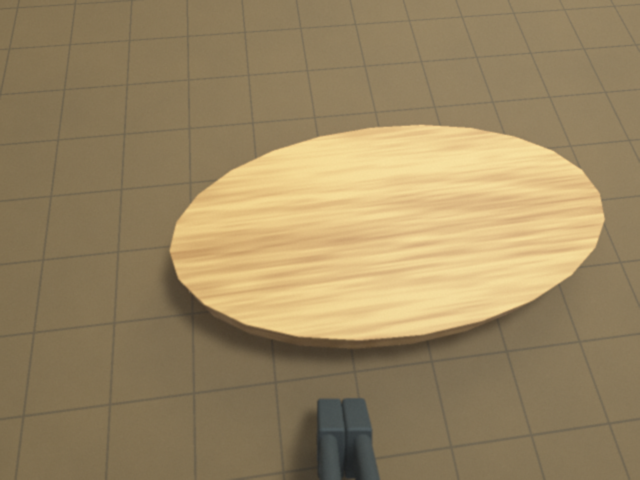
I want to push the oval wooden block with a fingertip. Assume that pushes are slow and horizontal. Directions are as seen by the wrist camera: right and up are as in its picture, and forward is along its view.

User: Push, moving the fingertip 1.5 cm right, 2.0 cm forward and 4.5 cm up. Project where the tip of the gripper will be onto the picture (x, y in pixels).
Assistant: [381, 262]

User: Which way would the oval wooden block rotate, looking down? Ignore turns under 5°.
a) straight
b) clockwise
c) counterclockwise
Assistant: a

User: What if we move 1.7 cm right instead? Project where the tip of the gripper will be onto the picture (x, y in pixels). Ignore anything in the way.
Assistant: [398, 420]

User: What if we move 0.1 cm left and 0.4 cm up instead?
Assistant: [337, 406]
